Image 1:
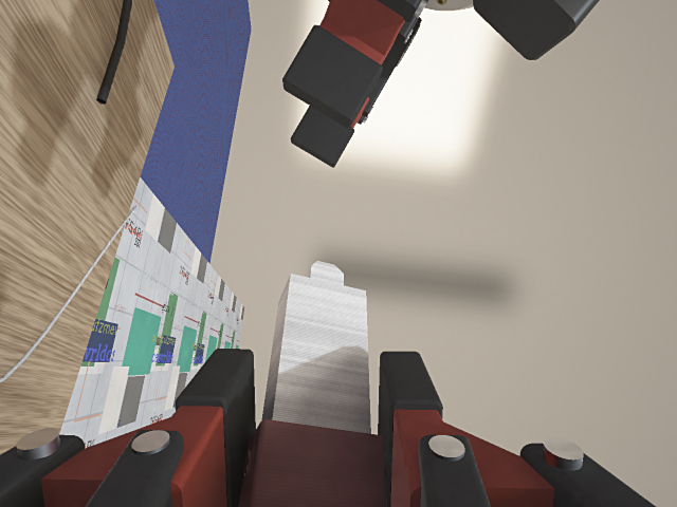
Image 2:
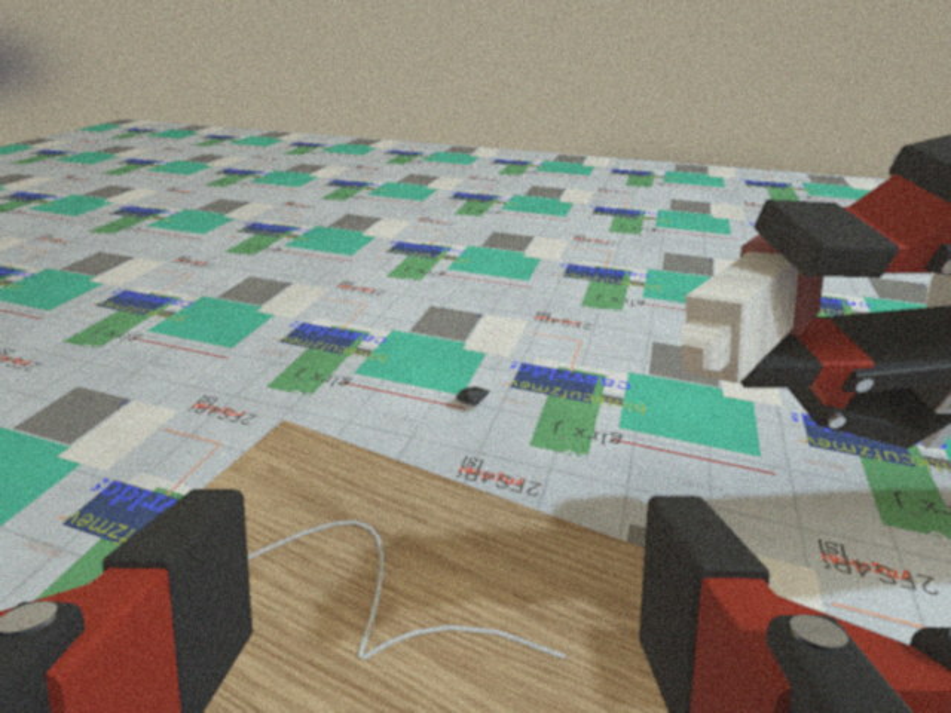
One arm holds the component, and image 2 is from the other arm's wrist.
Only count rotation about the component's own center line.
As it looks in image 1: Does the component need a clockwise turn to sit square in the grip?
No

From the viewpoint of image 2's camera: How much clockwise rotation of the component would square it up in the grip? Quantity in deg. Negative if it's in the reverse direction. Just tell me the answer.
20

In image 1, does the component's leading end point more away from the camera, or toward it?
Away

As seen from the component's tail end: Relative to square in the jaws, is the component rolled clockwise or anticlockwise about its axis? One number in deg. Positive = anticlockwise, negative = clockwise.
-20

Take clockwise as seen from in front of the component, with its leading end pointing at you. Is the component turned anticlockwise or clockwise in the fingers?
Anticlockwise
